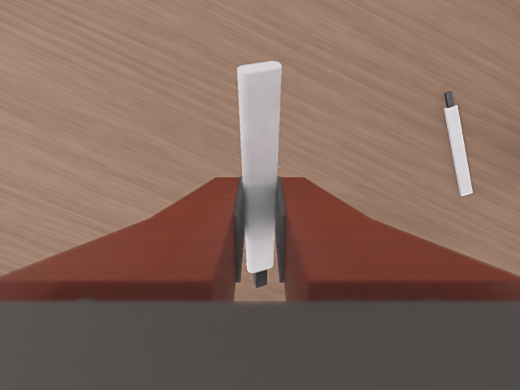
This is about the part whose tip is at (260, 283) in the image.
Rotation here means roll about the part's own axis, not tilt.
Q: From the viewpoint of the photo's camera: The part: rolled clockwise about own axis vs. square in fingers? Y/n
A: no

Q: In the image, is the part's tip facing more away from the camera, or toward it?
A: away
